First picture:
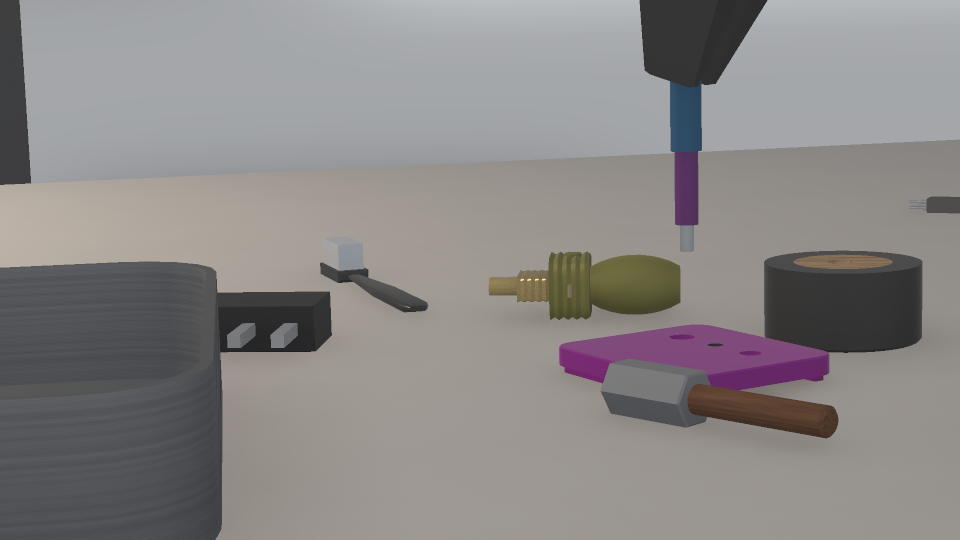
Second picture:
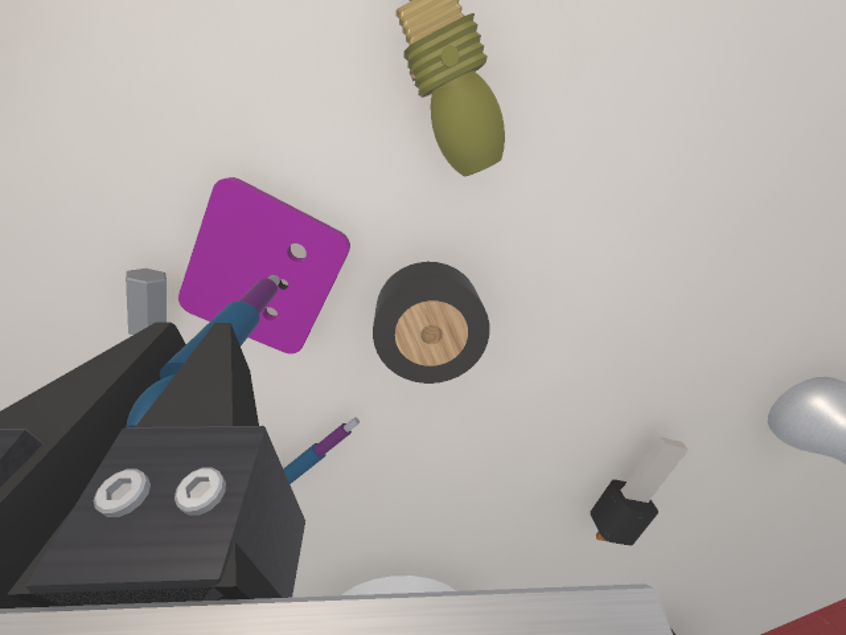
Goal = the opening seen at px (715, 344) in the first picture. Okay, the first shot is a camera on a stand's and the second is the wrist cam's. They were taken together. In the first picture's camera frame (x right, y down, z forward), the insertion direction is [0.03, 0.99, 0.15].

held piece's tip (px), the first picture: (687, 251)
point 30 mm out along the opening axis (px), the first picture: (714, 228)
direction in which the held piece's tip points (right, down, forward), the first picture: [0.03, 0.99, 0.15]
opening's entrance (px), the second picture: (282, 284)
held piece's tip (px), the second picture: (274, 280)
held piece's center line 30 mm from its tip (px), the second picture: (236, 322)
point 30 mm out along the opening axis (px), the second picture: (255, 318)
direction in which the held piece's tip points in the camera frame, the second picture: [-0.05, -0.43, 0.90]
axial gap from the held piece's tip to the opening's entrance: 23.1 mm
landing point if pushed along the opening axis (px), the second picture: (293, 259)
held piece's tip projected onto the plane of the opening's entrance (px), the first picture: (687, 338)

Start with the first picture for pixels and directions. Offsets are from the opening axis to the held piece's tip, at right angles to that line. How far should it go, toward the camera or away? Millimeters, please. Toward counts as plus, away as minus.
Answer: +8.6 mm

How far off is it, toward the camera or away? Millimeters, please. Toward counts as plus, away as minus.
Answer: -8.6 mm

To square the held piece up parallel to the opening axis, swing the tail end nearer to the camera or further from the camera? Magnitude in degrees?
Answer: 0 degrees

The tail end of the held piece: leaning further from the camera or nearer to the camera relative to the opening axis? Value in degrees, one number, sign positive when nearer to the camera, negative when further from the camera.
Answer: 0

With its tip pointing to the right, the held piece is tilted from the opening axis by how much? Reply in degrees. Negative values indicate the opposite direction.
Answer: 0

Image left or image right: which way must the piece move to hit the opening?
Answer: Image right

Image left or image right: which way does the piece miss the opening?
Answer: Image left
